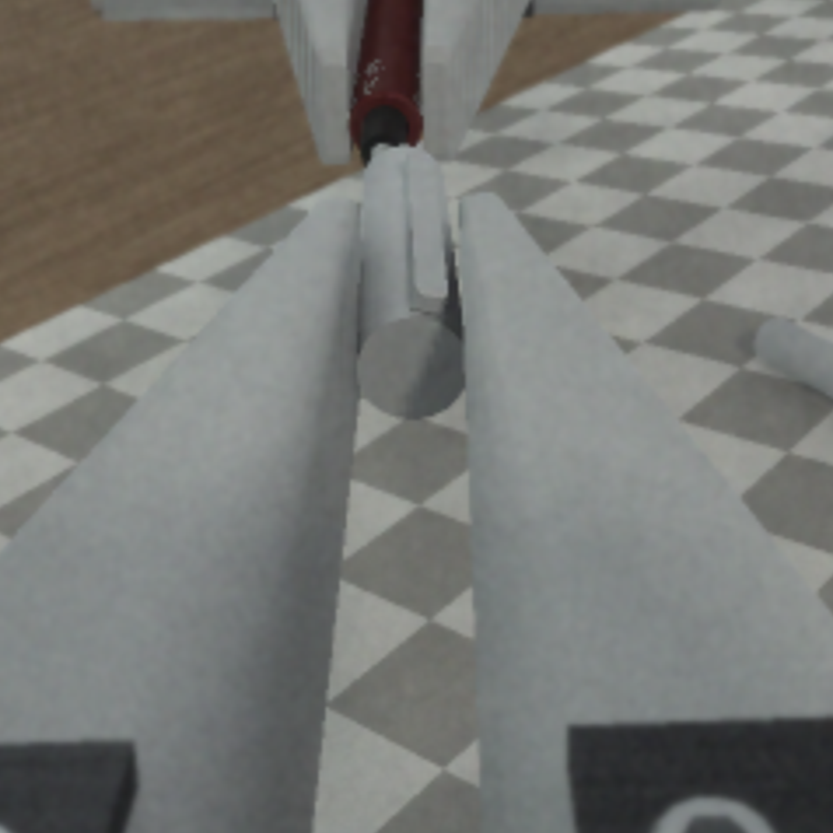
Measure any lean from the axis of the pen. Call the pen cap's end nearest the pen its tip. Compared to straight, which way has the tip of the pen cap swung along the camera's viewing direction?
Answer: Away from the camera
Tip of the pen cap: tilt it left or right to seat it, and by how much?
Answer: Right by 2°
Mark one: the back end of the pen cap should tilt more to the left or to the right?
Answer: left
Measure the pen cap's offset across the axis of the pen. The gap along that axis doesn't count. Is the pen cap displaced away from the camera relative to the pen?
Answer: No
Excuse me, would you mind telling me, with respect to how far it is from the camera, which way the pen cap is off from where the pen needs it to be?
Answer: Too near the camera
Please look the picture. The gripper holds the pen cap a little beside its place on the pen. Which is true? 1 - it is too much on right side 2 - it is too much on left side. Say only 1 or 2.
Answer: 1
